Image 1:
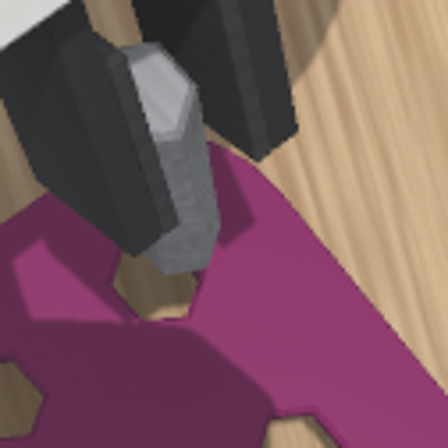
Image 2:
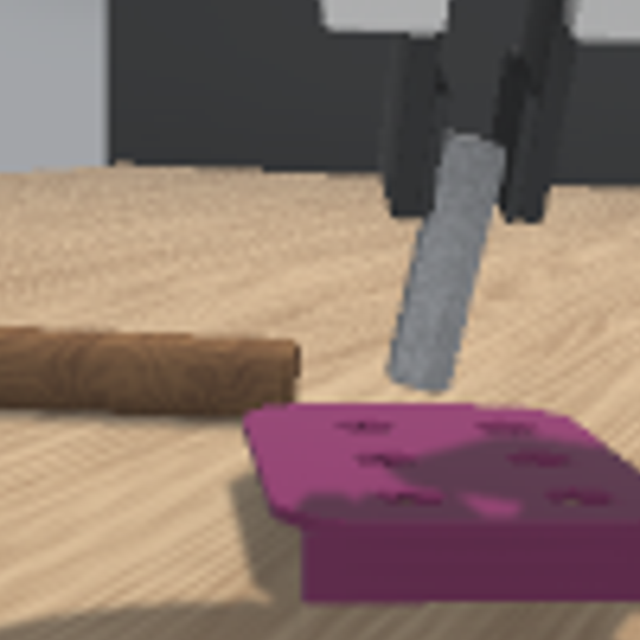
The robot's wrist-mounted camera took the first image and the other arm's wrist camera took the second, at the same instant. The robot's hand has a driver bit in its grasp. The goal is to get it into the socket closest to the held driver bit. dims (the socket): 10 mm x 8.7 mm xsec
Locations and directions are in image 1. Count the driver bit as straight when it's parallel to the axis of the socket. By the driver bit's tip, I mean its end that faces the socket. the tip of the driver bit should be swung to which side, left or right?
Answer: left
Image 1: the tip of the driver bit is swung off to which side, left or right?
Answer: right
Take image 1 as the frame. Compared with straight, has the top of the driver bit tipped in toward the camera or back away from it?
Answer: It has tipped 6 degrees in toward the camera.
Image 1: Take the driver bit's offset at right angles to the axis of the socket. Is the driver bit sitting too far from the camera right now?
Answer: No
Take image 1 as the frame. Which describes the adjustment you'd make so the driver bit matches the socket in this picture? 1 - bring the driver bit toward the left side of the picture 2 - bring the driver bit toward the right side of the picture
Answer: 1
